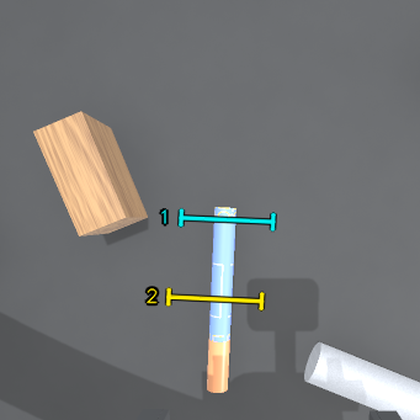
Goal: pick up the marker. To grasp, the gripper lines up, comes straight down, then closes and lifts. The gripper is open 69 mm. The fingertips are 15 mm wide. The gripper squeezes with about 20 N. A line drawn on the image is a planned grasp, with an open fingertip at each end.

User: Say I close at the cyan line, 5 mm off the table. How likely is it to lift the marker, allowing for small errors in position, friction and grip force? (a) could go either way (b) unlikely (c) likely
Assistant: c
